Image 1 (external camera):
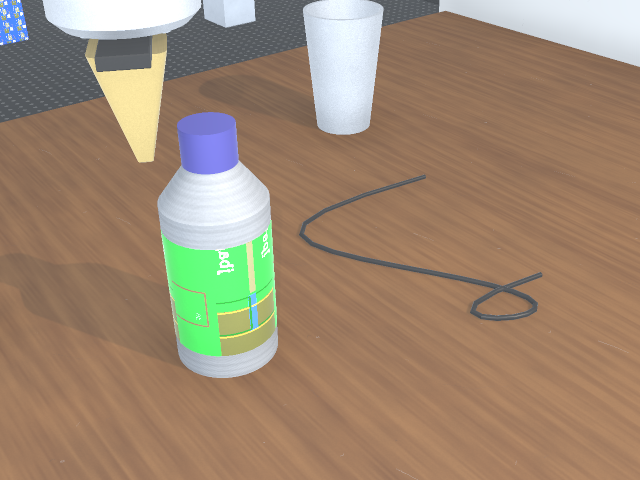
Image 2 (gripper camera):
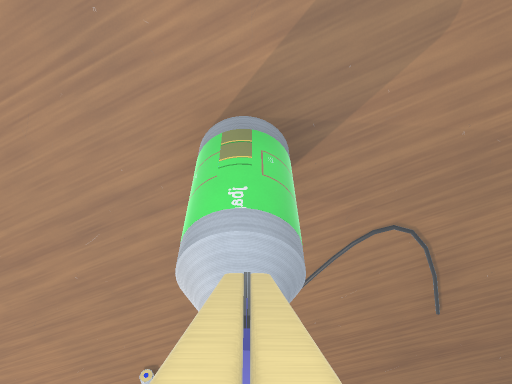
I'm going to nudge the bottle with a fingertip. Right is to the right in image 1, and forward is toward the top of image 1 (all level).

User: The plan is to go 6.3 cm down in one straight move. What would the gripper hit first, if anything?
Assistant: The bottle
